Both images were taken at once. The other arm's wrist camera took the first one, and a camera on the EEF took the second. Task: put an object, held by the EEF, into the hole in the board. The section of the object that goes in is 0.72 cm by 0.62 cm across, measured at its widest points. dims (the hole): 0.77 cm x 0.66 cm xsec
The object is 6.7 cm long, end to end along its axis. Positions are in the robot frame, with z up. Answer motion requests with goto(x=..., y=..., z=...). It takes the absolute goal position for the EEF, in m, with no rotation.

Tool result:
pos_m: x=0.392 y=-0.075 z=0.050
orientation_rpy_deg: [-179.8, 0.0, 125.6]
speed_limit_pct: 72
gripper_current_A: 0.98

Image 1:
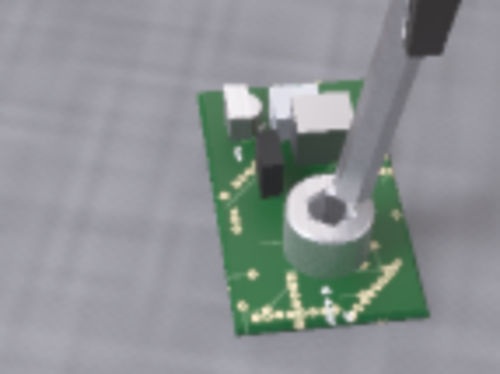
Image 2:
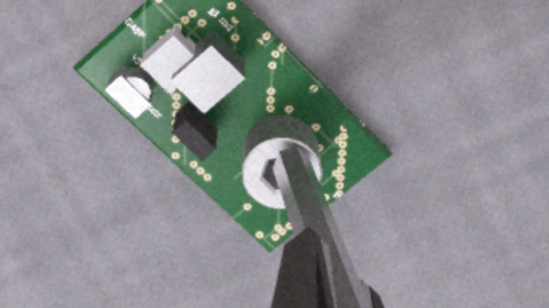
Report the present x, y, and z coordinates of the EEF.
x=0.392 y=-0.075 z=0.050
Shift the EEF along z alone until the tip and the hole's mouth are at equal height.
goto(x=0.392, y=-0.075, z=0.048)
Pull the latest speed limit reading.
72%
